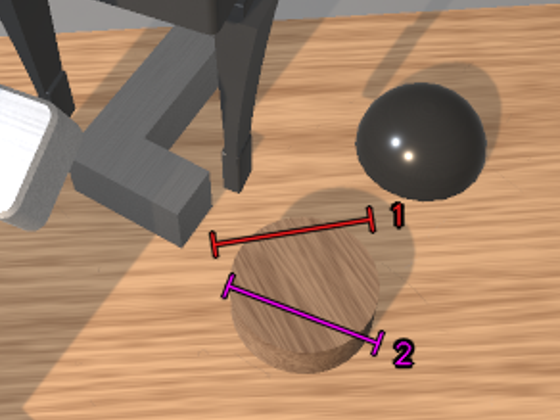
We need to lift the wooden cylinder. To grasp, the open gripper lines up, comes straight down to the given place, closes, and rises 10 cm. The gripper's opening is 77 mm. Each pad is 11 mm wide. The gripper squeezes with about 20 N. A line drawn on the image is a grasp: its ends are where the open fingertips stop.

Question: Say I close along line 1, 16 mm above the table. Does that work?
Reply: No
